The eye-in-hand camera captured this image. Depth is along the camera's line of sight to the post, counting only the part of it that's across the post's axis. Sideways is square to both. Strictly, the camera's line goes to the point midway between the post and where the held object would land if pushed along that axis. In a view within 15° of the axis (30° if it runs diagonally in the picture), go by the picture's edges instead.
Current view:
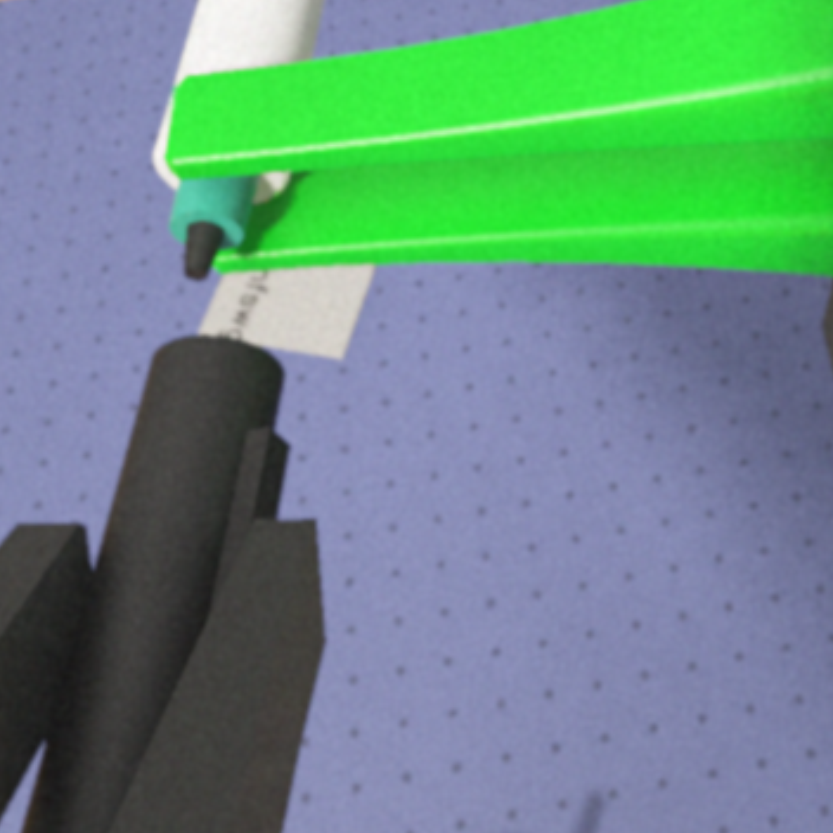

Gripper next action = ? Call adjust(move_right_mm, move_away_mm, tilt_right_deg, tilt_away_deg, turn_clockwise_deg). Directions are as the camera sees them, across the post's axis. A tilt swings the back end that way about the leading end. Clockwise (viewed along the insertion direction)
adjust(-4.7, -1.6, 1, 1, 0)
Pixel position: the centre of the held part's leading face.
[219, 367]
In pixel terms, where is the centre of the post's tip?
[195, 274]
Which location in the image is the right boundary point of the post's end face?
[208, 276]
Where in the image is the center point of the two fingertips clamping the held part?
[179, 574]
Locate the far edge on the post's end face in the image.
[194, 280]
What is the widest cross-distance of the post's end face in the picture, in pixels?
25 px
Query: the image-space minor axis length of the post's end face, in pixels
13 px
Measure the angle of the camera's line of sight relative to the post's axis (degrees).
59 deg
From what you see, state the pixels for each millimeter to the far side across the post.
4.8
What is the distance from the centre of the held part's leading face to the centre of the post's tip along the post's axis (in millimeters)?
9.6 mm
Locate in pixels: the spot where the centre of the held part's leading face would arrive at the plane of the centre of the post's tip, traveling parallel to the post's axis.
[236, 289]
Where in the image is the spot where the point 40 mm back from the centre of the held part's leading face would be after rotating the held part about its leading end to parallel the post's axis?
[126, 788]
